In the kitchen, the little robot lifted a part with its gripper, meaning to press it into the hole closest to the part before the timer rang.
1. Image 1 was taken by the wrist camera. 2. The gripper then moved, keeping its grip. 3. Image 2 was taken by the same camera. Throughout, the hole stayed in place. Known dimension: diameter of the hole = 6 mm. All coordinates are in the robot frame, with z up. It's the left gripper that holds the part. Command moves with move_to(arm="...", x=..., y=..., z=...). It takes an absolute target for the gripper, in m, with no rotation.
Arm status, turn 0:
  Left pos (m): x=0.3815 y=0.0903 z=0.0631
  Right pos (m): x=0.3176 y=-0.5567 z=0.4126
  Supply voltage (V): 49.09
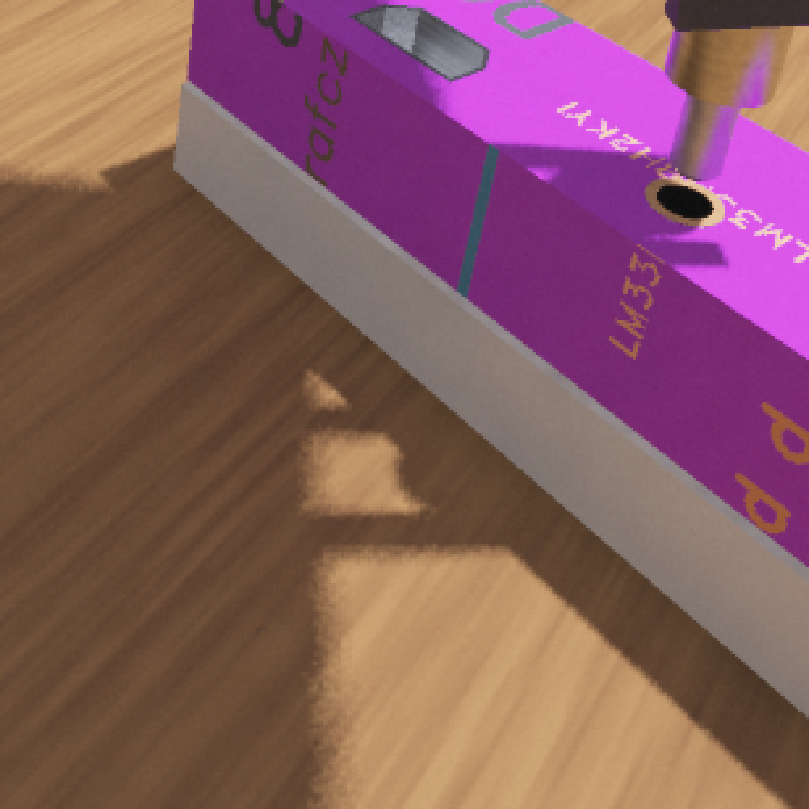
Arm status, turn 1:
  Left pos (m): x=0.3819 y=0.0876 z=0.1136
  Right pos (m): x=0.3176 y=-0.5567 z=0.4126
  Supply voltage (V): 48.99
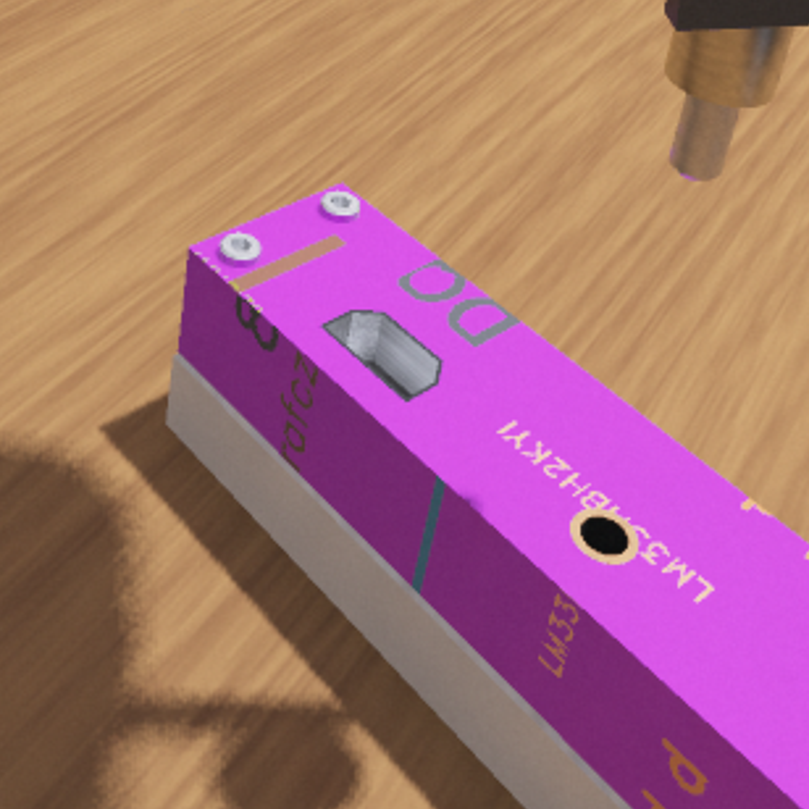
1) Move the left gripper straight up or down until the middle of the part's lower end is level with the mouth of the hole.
move_to(arm="left", x=0.3819, y=0.0876, z=0.0592)

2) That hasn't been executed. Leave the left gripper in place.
move_to(arm="left", x=0.3819, y=0.0876, z=0.1136)
